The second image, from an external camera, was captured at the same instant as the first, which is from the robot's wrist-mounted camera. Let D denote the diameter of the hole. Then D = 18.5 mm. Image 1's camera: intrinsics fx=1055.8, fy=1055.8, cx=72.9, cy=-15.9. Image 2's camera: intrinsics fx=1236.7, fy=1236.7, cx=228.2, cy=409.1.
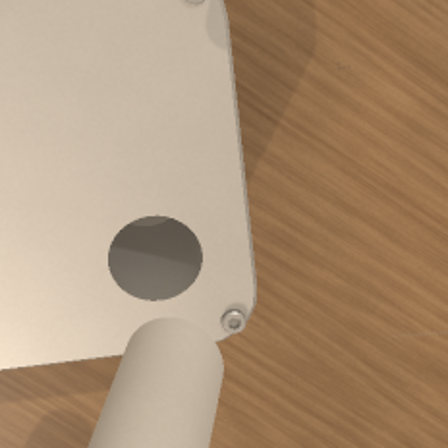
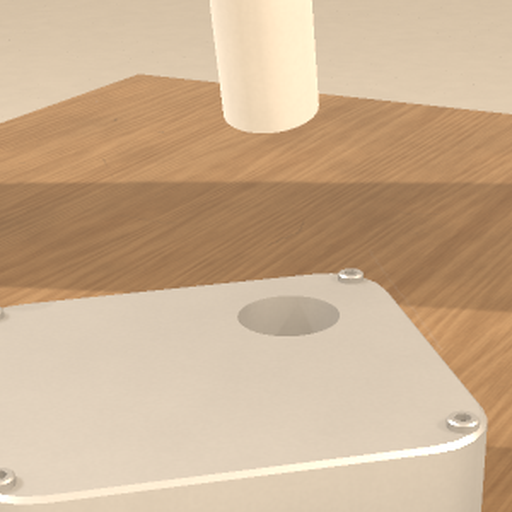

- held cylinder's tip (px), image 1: [173, 363]
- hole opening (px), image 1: [155, 258]
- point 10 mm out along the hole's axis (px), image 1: [159, 286]
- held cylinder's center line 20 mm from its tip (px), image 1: [153, 435]
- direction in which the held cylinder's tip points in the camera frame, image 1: [0.24, -0.17, 0.96]
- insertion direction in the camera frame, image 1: [0.00, -0.26, 0.97]
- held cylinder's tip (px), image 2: [271, 109]
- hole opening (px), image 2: [288, 315]
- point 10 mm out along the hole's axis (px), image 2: [287, 263]
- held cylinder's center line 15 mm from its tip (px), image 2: [262, 23]
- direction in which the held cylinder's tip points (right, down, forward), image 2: [0.11, 0.74, 0.66]
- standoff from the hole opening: 37.4 mm
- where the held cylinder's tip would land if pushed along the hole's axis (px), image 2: [275, 315]
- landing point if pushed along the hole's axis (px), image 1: [156, 247]
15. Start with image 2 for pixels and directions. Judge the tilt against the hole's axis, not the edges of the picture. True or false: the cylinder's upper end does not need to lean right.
false
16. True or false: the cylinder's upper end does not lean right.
true
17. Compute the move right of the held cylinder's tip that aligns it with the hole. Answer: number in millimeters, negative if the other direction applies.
+2.4
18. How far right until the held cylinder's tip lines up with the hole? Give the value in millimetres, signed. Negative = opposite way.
+2.4
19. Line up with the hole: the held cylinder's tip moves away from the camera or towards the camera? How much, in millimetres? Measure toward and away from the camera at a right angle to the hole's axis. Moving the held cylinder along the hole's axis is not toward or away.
away, 0.1 mm
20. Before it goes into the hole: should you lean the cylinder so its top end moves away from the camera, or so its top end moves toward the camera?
away
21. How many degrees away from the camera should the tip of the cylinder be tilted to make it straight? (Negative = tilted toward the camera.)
-14°
